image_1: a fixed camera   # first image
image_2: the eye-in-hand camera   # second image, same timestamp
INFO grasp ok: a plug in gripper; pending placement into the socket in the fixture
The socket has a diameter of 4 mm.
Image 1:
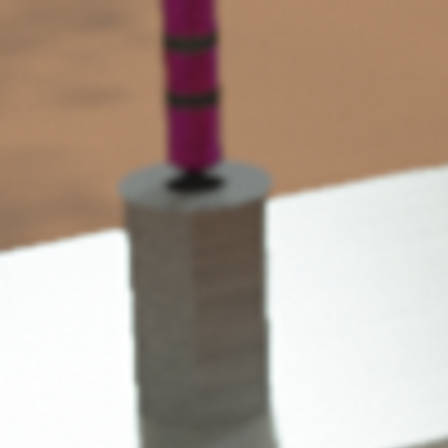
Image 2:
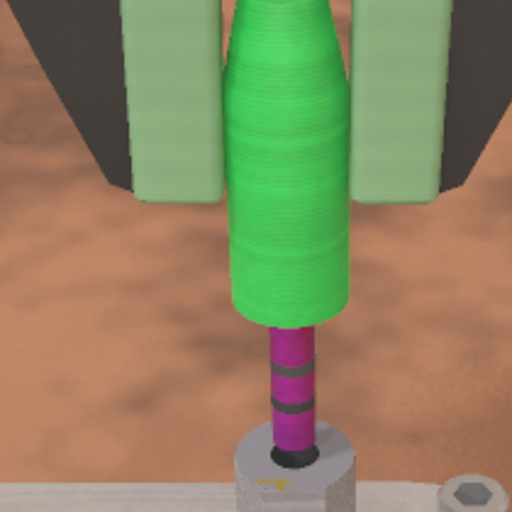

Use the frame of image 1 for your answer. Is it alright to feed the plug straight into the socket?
Yes. It's lined up and straight, so push it straight in.
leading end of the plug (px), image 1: (195, 168)
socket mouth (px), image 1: (195, 184)
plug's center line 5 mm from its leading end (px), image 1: (192, 88)
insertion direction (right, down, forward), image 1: [0.04, 0.86, 0.52]
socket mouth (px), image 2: (294, 454)
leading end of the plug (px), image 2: (294, 443)
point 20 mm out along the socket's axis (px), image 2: (289, 238)
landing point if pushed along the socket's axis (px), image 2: (294, 453)
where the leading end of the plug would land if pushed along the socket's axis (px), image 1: (195, 185)
